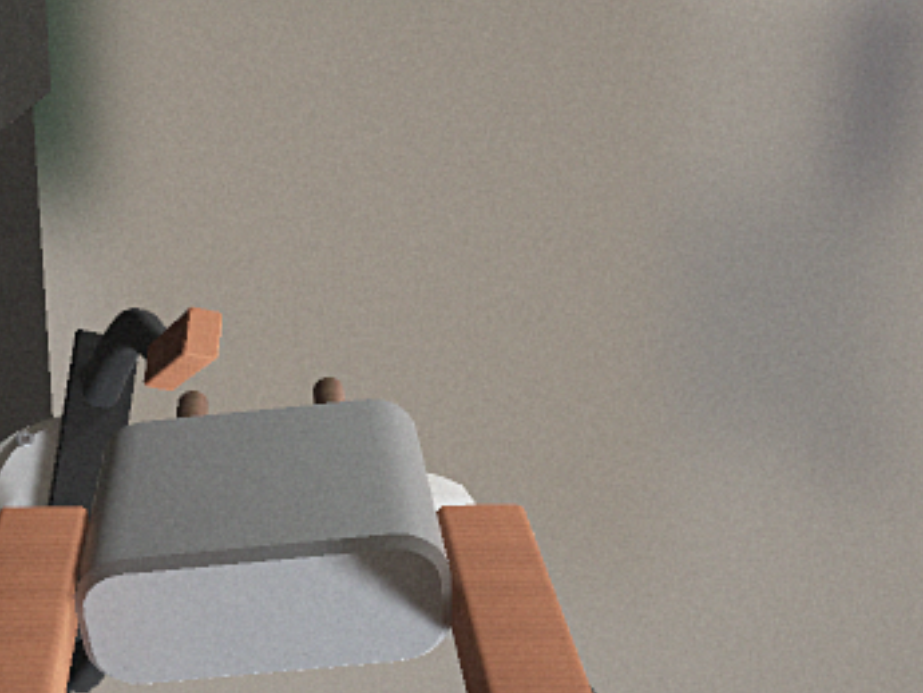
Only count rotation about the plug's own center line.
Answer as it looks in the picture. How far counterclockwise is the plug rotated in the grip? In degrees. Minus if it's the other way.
7
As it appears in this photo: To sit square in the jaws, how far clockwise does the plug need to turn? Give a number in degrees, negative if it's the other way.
7
